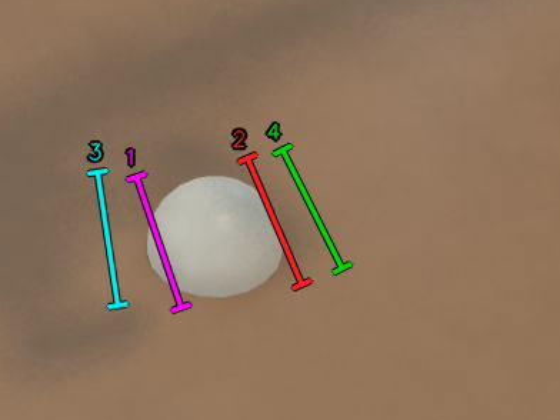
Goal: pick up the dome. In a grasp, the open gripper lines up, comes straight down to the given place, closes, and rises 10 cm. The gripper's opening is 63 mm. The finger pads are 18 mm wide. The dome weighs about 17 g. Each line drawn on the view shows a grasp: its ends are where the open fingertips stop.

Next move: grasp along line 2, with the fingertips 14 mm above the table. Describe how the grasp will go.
It slips out of the fingers as they lift.
